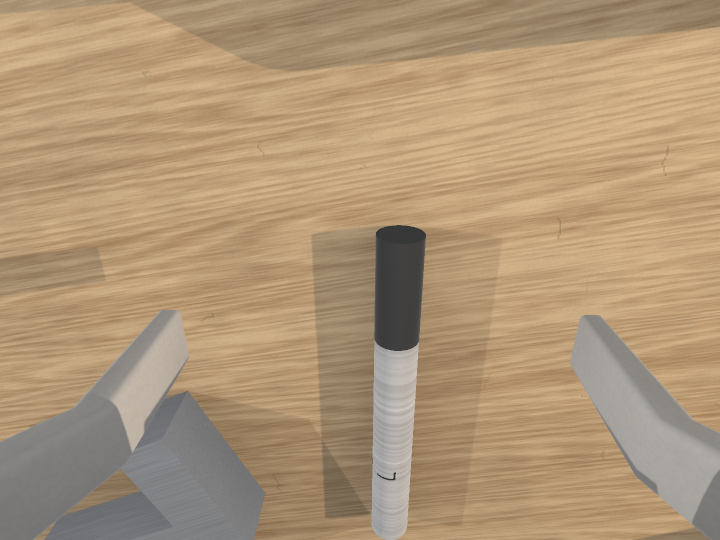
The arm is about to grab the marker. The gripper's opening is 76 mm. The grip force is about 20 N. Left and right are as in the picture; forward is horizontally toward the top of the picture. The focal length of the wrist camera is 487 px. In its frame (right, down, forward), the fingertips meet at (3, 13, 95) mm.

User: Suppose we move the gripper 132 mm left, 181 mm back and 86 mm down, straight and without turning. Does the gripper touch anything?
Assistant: Yes

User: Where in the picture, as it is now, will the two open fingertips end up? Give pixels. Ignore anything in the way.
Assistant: (50, 525) and (192, 529)

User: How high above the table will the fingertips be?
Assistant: -11 mm
